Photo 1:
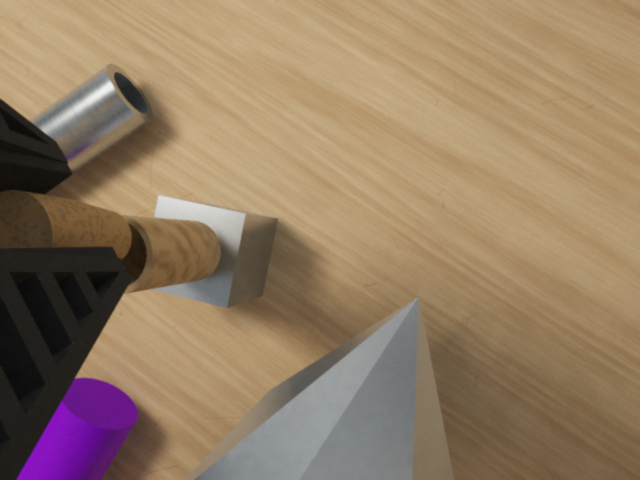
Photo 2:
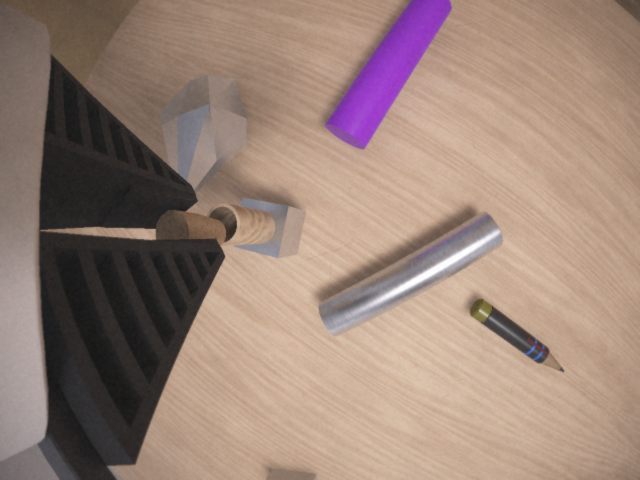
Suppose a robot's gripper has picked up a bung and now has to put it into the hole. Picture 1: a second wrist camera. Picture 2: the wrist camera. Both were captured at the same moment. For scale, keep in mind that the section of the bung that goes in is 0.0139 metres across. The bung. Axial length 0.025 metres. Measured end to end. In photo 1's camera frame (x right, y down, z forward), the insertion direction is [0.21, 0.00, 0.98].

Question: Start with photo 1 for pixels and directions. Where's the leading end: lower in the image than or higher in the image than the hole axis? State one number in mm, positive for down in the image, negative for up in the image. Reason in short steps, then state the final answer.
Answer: Leading end at (106, 237), hole at (115, 254)
Gap along the axis ≈ 4.3 mm
Pushed straight in, it lands at (119, 237)
Its miss has a component of 16.9 px up in the image
Scale that way ≈ 4.74 px/mm
Offset = 16.9 / 4.74 = 3.6 mm
=> -3.6
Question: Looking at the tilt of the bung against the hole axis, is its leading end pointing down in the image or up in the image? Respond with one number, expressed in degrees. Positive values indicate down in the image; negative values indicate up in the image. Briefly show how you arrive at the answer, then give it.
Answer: Leading end at (106, 237)
20 mm back along its center line: (34, 237)
If it were straight, that would be at (34, 237)
The difference has a component of 0.1 px up in the image
At about 6.03 px/mm, that's 0.1 / 6.03 = 0.0 mm
Its rear end leans asin(0.0 / 20) = 0° that way
=> 0
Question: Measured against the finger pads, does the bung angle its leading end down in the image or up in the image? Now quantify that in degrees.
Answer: 0°
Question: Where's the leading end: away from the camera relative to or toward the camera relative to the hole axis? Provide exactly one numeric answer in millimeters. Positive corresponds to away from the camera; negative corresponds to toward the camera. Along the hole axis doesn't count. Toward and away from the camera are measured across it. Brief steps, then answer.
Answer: Photo 1: leading end at (106, 237), hole at (115, 254)
Photo 2: leading end at (214, 233), hole at (221, 224)
Let g be the gap along the axis, d the offset away from photo 1's camera, and s the offset downward in photo 1
s ≈ -3.6 mm
In photo 1 it looks 1.6 mm out along the axis: 0.54 g + 0.84 d + 0.02 s = 1.6
In photo 2 it looks 2.8 mm out along the axis: 0.54 g - 0.84 d + 0.07 s = 2.8
Solving: g = 4.4 mm, d = -0.8 mm
=> -0.8
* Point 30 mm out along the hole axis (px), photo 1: (3, 260)
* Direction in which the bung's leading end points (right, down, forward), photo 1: [0.21, 0.00, 0.98]
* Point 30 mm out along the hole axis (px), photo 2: (171, 221)
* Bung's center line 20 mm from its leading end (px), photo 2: (181, 233)
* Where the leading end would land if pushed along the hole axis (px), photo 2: (220, 233)
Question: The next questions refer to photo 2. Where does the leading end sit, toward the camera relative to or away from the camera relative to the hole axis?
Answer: Away
